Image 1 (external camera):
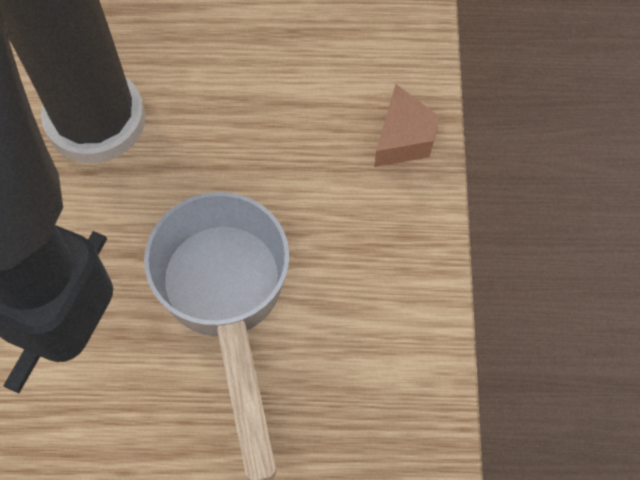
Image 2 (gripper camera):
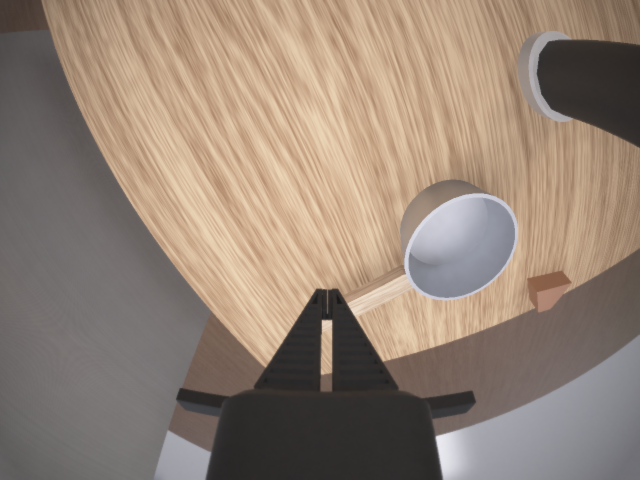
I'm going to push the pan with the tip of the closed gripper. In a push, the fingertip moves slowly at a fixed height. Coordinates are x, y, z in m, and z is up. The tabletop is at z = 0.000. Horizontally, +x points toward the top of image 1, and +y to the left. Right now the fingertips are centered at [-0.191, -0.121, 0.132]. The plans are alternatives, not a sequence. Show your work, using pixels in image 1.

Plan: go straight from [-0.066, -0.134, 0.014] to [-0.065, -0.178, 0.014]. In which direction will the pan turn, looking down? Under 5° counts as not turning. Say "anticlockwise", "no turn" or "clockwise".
Center of mass: [222, 282]
Path: [142, 244] to [194, 243]
Looking along the push, its line passes 0.037 m left of the center of mass.
Pushing on the left turns it clockwise.
Answer: clockwise

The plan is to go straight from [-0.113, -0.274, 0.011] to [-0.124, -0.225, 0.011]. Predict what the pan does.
Center of mass: [222, 282]
Path: [308, 298] to [249, 311]
Looking along the push, its line passes 0.027 m left of the center of mass.
Pushing on the left turns it clockwise.
Answer: It slides, and turns clockwise by about 15° (seen from above).

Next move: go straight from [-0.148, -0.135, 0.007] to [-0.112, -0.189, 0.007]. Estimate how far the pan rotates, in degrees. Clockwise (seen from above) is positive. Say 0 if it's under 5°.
Center of mass: [222, 282]
Path: [137, 339] to [206, 299]
Looking along the push, its line passes 0.001 m right of the center of mass.
That leaves almost no lever to turn it.
Answer: 0
